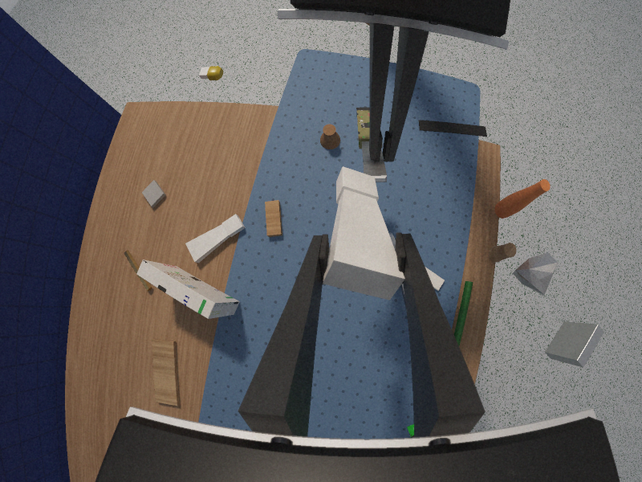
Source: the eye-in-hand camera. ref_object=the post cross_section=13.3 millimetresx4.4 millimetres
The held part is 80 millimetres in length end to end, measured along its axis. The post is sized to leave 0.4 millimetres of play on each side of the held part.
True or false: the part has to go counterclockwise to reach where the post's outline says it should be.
True.

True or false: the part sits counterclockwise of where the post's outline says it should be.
False.

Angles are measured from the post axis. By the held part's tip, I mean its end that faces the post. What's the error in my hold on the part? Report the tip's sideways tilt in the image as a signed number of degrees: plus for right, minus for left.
-2°

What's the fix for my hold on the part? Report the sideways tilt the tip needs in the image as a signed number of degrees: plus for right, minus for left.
2°

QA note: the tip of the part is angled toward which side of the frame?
Left

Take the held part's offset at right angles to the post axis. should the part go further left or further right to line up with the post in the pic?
further right

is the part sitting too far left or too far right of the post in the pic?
too far left

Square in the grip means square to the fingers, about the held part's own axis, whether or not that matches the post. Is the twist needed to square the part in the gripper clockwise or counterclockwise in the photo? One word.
counterclockwise

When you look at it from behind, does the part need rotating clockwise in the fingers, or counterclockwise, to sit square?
counterclockwise

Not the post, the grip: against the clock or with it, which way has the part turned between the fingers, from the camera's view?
with
